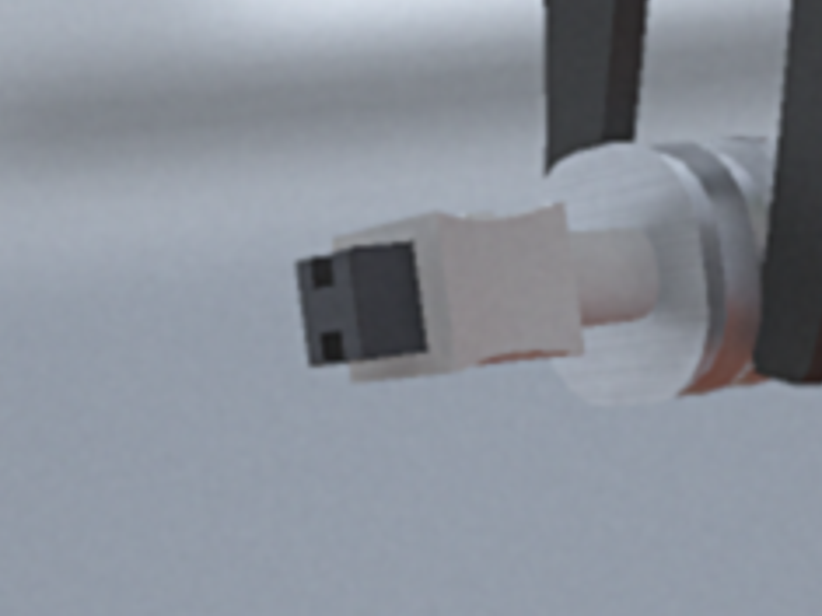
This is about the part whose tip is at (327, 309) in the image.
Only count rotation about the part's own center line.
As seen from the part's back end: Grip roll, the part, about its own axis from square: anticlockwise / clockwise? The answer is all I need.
Clockwise
